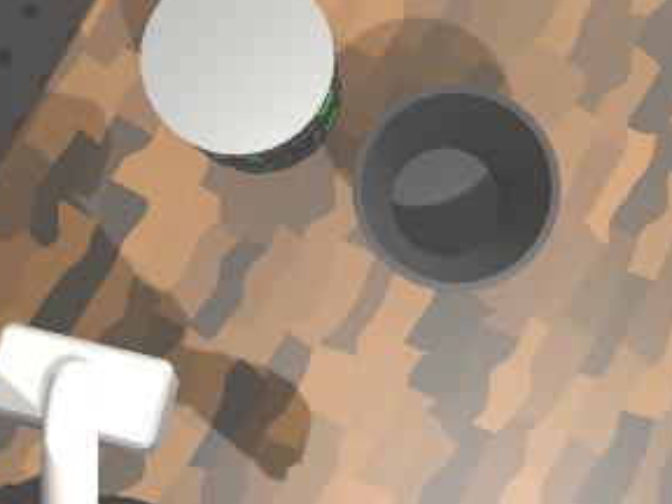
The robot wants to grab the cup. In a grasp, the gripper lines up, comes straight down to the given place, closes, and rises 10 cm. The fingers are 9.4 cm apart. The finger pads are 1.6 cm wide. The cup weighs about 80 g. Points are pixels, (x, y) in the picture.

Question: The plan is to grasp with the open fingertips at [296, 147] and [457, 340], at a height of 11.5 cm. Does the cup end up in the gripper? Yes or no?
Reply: No
